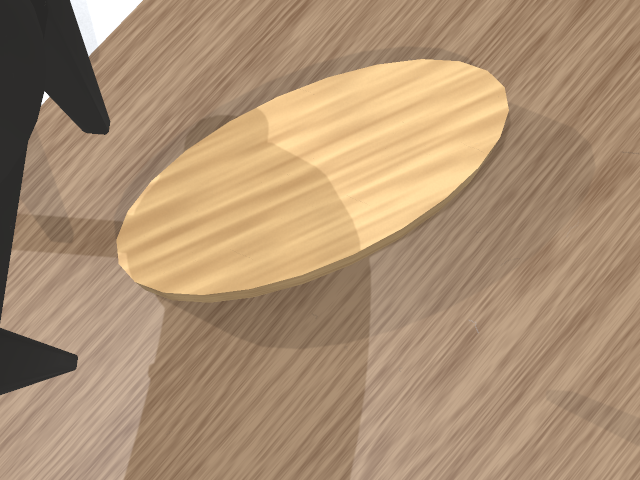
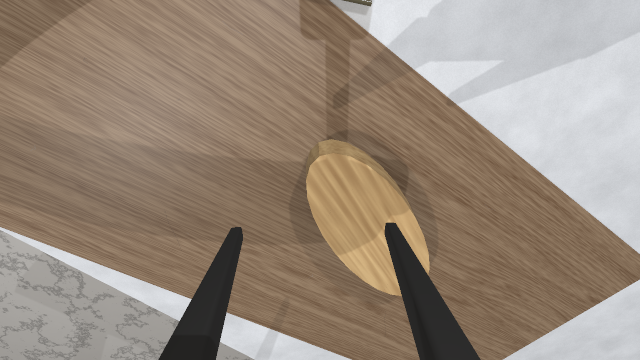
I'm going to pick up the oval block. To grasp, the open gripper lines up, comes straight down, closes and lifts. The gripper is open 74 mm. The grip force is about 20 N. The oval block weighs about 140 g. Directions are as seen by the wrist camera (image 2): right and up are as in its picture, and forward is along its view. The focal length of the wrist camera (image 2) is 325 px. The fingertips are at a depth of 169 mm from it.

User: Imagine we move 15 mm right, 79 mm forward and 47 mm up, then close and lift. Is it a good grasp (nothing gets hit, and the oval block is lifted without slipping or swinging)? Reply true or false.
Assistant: false
